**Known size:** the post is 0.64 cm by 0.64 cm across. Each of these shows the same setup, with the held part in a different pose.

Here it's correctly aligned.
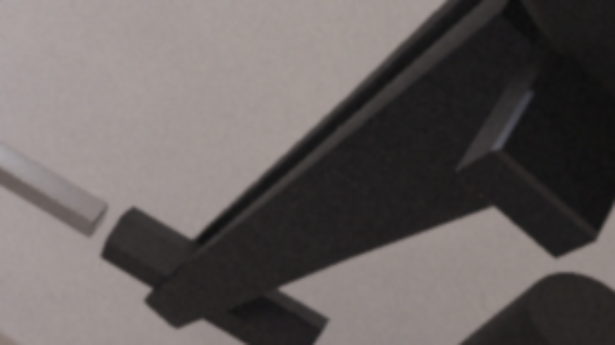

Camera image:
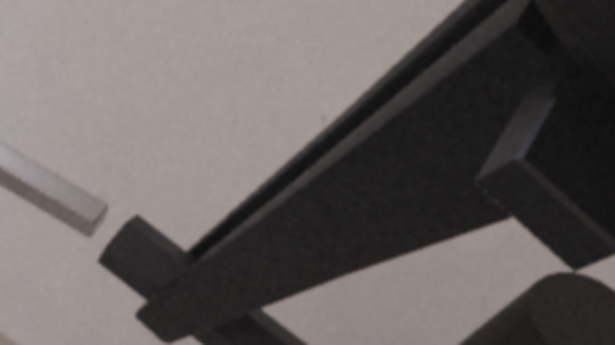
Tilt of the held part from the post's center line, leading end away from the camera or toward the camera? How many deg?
3° toward
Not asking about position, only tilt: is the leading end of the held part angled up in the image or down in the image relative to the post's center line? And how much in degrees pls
7° up
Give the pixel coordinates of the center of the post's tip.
x=100, y=221
